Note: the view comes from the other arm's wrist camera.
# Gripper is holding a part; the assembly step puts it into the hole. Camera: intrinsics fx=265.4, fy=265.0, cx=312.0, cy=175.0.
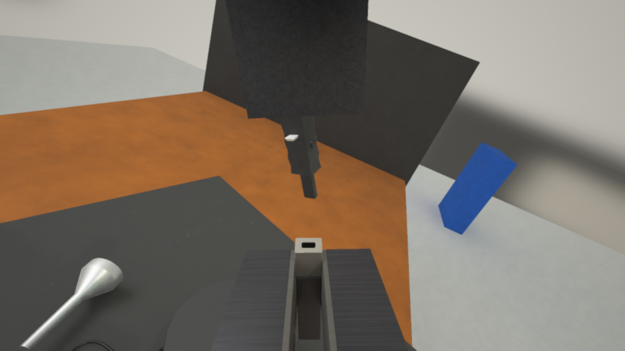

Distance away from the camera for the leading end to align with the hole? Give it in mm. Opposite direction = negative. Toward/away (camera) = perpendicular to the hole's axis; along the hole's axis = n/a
-5.4
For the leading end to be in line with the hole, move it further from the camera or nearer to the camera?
nearer
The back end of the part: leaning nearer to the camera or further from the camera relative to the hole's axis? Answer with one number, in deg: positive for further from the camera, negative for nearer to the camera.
1
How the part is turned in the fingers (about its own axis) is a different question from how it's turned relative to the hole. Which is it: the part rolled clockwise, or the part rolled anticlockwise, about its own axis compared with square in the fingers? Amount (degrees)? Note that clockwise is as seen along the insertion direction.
clockwise, 27°
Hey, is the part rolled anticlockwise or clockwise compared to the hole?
clockwise
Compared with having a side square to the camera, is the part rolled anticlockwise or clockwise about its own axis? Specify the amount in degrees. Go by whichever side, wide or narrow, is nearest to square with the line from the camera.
clockwise, 34°
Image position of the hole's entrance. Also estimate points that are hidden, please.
[308, 245]
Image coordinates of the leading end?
[310, 196]
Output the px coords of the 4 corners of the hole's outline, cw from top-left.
[301, 242], [315, 242], [315, 247], [301, 248]
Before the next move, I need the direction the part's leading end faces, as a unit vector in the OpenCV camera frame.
[0.15, 0.88, 0.45]
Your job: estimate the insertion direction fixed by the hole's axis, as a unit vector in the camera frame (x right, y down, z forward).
[0.00, 0.88, 0.48]
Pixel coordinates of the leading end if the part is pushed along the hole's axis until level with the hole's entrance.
[311, 232]
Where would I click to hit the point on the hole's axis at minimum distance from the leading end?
[308, 207]
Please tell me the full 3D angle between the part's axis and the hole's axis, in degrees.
8°
